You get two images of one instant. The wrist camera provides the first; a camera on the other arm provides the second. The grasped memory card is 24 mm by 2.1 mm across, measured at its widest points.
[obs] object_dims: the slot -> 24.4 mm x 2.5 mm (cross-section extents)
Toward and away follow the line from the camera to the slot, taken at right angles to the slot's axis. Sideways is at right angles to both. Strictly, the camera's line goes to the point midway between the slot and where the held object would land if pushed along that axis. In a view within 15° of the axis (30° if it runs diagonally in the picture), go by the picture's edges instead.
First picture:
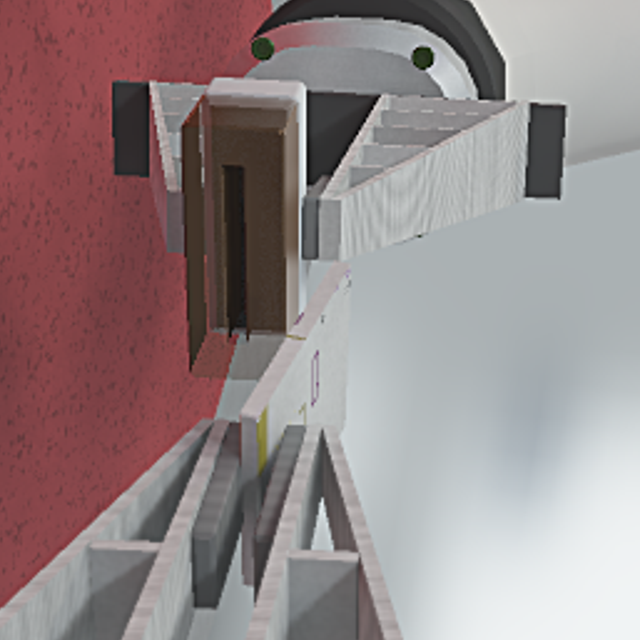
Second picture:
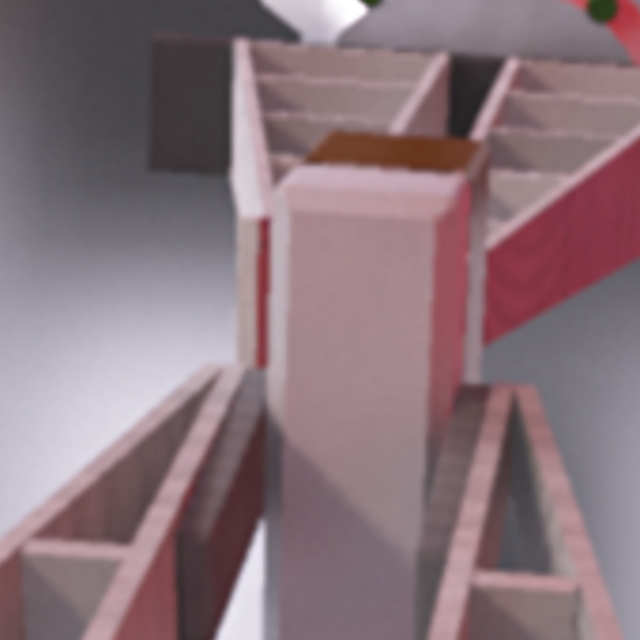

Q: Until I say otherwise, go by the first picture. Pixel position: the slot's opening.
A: [234, 258]

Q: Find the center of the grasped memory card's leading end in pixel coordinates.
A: [340, 344]

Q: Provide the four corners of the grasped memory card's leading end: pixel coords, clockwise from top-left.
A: [334, 259], [351, 263], [345, 424], [330, 420]

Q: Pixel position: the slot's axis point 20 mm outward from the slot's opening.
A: [207, 319]

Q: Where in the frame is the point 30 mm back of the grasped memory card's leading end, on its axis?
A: [256, 493]

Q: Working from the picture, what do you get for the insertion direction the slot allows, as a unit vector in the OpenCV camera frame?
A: [0.01, -0.44, 0.90]

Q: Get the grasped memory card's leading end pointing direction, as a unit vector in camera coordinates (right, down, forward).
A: [0.22, -0.57, 0.79]

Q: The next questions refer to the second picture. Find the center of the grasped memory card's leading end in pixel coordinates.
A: [245, 355]

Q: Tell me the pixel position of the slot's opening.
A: [400, 348]

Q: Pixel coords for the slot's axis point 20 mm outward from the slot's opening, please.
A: [430, 290]

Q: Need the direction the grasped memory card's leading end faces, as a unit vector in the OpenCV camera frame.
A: [-0.23, 0.06, -0.97]

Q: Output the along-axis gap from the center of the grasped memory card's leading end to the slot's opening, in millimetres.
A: 13.5 mm

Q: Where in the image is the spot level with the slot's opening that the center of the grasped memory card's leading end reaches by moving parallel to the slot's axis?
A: [212, 398]

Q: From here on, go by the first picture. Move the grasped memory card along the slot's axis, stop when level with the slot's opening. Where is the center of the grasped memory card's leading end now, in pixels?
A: [350, 302]

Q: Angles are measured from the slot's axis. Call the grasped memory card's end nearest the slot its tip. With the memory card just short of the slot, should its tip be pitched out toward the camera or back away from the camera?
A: Back away from the camera

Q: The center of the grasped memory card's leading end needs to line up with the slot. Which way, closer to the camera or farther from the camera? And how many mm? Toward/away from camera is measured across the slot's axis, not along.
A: Closer, 0.5 mm

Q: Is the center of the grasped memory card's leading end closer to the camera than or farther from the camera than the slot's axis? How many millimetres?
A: Farther, 0.5 mm

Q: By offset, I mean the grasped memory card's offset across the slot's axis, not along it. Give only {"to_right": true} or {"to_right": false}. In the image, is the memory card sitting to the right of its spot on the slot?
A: {"to_right": true}

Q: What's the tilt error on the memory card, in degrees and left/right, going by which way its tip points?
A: 8° right

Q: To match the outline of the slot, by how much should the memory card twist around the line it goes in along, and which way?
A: Anticlockwise, 3°.

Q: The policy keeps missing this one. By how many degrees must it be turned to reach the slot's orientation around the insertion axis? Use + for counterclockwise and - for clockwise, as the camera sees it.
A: 3°

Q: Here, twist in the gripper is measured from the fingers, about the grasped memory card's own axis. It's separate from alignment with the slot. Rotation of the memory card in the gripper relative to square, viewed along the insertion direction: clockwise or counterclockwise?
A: Clockwise

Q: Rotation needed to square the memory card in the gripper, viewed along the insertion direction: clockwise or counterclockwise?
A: Counterclockwise
